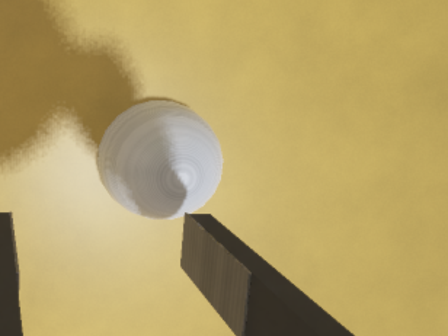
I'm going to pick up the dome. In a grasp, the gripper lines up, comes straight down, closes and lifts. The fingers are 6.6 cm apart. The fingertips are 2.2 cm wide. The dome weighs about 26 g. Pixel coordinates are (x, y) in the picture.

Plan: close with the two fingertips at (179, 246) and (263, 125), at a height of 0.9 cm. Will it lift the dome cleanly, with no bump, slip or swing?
No.
